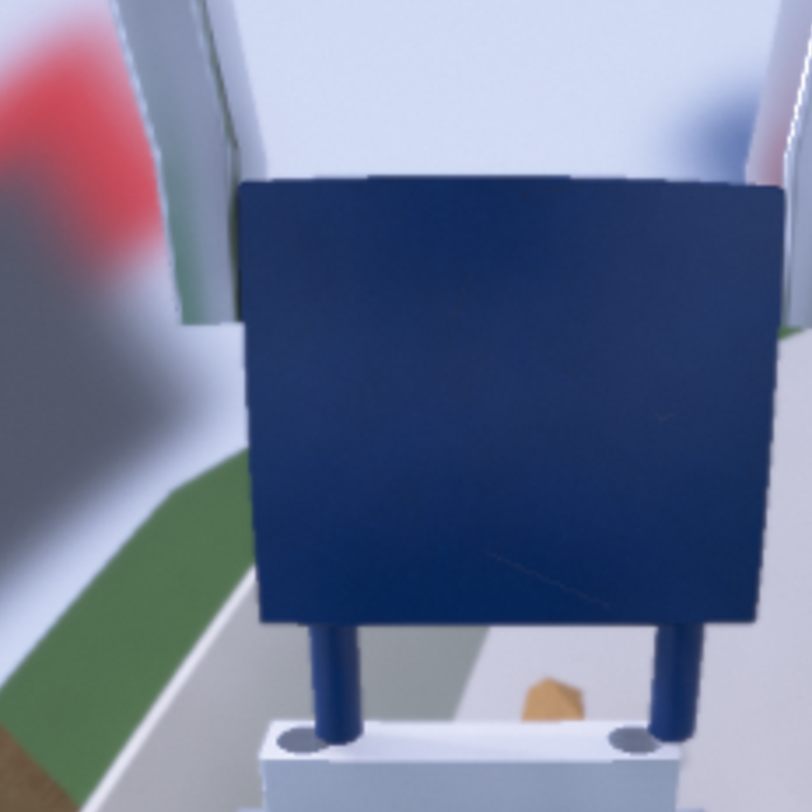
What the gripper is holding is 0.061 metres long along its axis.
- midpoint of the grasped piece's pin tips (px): (506, 737)
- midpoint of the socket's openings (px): (470, 741)
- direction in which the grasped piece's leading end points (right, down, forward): [0.00, 0.95, 0.31]
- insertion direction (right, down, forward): [0.00, 0.95, 0.32]
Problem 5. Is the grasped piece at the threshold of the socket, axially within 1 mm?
yes
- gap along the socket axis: 0.5 mm
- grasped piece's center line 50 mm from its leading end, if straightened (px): (511, 291)
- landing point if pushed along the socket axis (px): (506, 740)
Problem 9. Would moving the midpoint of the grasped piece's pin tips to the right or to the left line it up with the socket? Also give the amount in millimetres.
left, 4.1 mm
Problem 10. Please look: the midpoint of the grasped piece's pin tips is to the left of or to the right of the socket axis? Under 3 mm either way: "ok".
right
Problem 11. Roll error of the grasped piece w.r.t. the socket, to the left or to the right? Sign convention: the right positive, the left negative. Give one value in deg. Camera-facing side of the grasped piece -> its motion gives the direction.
0
